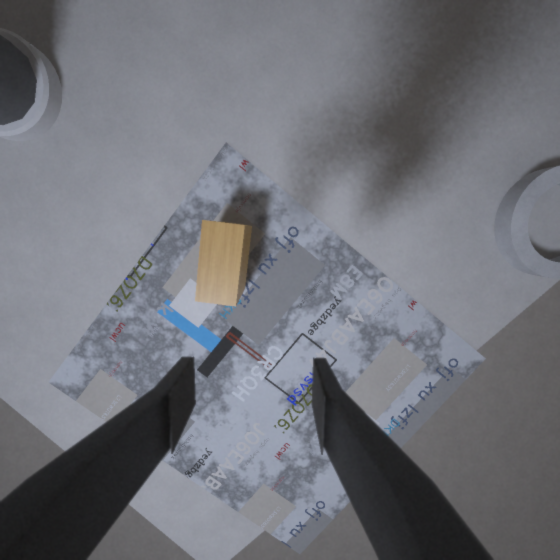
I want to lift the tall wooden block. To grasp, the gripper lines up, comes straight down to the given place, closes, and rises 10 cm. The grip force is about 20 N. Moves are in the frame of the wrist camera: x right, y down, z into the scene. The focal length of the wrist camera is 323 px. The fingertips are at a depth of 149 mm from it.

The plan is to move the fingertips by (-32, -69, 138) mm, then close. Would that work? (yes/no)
yes

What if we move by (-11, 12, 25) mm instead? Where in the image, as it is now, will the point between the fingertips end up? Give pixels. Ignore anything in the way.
(236, 389)

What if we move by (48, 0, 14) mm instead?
(351, 372)
